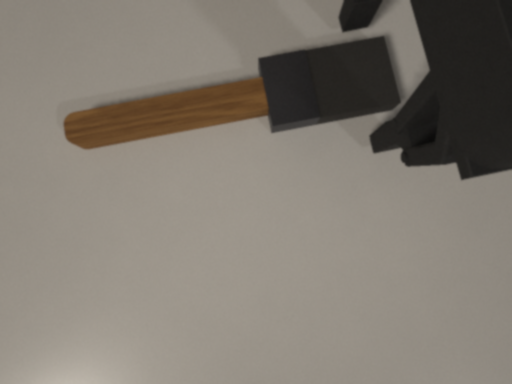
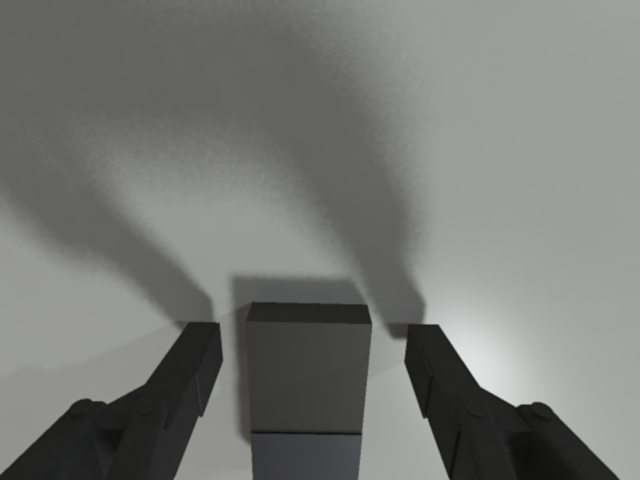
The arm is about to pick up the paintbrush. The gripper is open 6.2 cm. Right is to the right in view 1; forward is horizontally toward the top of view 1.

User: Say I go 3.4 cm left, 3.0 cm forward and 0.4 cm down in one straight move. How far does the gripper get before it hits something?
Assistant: About 1.8 cm
